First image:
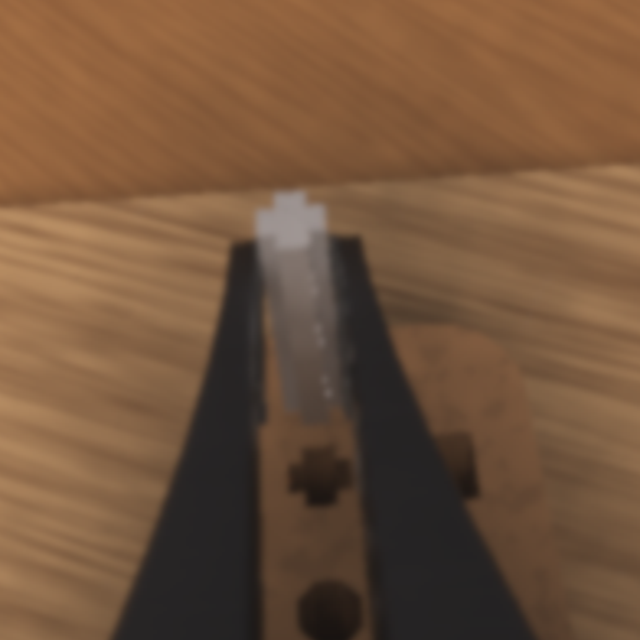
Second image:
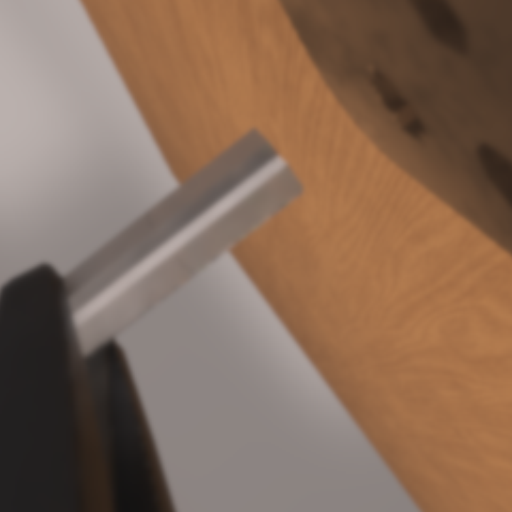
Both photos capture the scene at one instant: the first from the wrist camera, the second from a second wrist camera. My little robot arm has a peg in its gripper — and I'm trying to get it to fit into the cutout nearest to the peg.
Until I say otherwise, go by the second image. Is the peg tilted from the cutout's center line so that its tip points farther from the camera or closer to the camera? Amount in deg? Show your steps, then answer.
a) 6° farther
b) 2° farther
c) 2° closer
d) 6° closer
If it were straight, the peg would be seen about 83° from end-on
It's seen about 85° from end-on
Its rear end leans 85 - 83 = 2° farther from the camera, so its tip points closer to the camera
So: c
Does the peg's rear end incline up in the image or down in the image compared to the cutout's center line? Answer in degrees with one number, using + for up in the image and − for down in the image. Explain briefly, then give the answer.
Tip at (279, 159)
20 mm back along its center line: (114, 287)
If it were straight, that would be at (110, 281)
The difference has a component of 7.2 px down in the image
At about 10.2 px/mm, that's 7.2 / 10.2 = 0.7 mm
Its rear end leans asin(0.7 / 20) = 2° that way, so its tip points up in the image
So: -2
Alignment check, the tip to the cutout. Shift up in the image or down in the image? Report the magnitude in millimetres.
Down, 2.4 mm
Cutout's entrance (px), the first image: (320, 475)
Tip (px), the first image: (314, 397)
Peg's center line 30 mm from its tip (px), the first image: (294, 245)
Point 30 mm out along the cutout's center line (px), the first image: (313, 336)
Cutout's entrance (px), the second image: (397, 106)
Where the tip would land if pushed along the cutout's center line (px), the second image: (374, 90)
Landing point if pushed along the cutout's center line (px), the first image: (317, 444)
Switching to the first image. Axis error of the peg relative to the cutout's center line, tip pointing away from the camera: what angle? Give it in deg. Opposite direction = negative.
0
